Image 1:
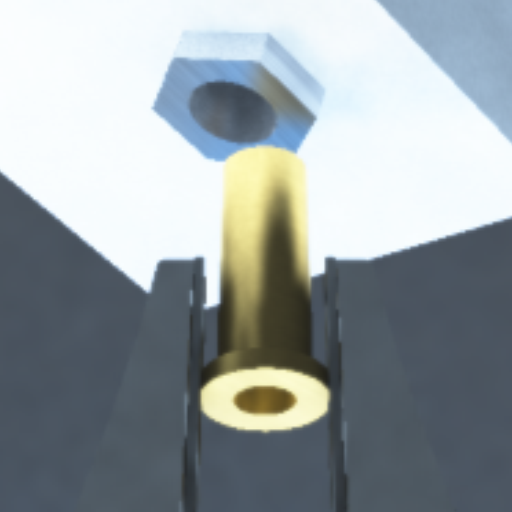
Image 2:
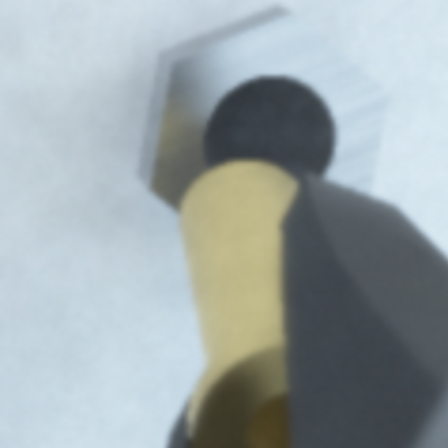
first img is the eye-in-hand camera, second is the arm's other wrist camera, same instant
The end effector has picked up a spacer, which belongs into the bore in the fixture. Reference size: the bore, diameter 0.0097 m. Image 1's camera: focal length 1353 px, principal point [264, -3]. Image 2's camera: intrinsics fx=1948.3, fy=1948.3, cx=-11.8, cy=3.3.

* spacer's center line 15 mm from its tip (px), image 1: [264, 301]

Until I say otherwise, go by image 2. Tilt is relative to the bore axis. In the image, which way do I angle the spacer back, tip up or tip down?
Tip down

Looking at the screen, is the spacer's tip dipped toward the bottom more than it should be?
No
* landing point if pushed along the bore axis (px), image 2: [223, 198]
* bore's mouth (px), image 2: [270, 141]
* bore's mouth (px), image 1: [232, 113]
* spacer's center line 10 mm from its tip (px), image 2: [263, 295]
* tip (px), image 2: [243, 219]

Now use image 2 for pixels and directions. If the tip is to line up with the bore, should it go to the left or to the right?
right

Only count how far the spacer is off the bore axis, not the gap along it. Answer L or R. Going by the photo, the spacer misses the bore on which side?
L
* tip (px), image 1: [264, 172]
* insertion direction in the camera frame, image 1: [0.25, -0.68, 0.69]
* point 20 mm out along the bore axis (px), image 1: [176, 268]
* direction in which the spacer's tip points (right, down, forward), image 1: [0.00, -0.73, 0.69]

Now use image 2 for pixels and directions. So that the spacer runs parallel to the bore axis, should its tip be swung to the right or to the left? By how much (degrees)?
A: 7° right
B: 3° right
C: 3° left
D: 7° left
D

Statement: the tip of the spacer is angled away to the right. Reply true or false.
true
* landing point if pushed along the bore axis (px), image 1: [277, 132]

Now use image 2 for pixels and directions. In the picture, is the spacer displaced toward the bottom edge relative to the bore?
Yes

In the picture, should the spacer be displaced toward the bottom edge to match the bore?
No
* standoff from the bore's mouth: 5.5 mm
